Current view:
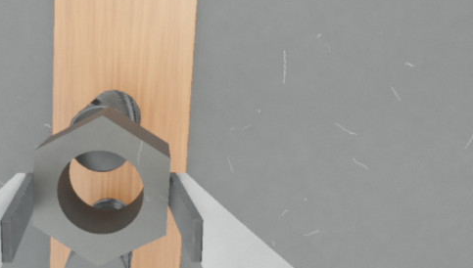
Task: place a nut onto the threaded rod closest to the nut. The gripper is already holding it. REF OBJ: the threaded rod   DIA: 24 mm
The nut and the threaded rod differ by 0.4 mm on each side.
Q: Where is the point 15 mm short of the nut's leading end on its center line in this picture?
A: (102, 187)
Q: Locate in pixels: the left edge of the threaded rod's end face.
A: (68, 138)
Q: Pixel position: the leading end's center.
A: (107, 173)
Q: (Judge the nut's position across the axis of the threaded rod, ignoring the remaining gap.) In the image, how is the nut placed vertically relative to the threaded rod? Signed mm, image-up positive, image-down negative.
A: -9.7 mm
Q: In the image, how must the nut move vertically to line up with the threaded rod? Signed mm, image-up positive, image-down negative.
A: +9.7 mm
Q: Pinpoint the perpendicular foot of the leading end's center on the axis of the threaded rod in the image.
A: (98, 144)
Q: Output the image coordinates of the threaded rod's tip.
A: (100, 139)
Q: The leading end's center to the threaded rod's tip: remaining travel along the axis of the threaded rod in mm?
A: Can't tell exactly when looking along the axis: about 0 to 13 mm. A look from the side would help.
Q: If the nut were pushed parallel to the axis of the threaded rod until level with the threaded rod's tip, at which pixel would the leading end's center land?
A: (109, 167)
